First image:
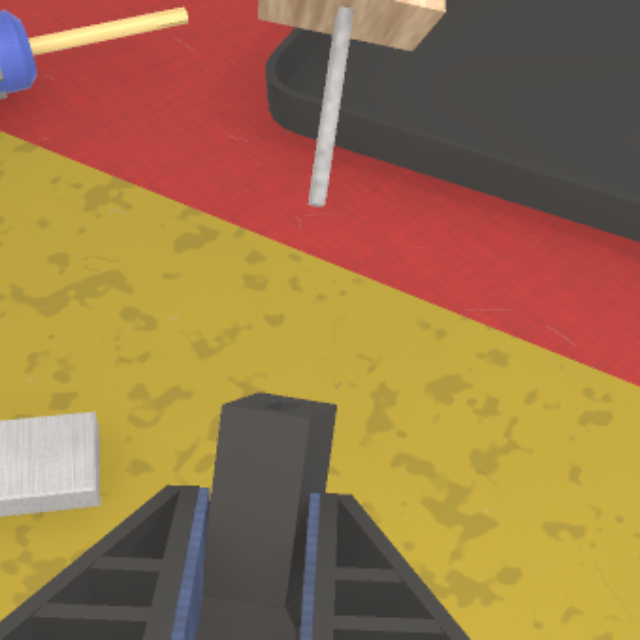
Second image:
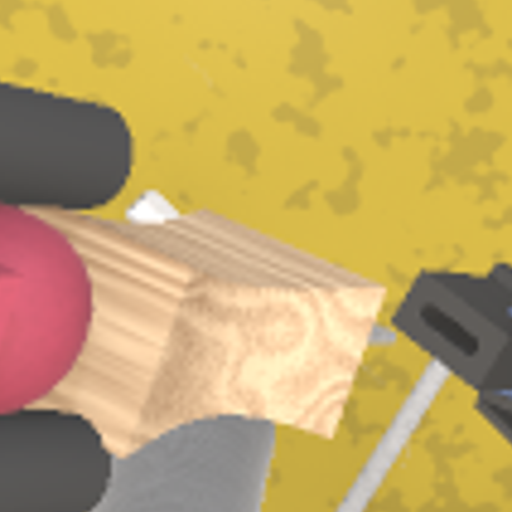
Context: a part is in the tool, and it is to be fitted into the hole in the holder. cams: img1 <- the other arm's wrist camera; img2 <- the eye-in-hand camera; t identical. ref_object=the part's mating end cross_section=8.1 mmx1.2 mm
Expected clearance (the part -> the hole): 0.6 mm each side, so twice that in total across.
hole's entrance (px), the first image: [283, 404]
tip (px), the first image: [316, 205]
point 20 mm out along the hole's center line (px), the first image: [311, 187]
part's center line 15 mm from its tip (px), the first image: [341, 32]
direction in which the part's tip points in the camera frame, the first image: [-0.17, 0.97, 0.19]
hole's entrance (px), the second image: [448, 329]
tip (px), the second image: [367, 326]
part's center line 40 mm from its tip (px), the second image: [62, 311]
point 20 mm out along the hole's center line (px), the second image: [347, 327]
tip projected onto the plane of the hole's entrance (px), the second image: [458, 328]
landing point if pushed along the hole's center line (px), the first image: [290, 407]
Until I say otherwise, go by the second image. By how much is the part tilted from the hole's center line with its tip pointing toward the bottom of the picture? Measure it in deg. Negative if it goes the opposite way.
1
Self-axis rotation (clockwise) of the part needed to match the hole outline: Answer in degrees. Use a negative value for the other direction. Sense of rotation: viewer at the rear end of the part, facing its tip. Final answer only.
13
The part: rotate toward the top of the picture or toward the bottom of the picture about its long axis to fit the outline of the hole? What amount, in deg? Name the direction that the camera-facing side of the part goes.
down, 13°
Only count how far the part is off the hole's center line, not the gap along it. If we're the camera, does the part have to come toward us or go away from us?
away from us
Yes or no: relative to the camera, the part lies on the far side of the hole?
No
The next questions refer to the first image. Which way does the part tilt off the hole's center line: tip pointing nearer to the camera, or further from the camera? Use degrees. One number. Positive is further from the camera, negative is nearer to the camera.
1
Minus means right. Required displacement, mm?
1 mm
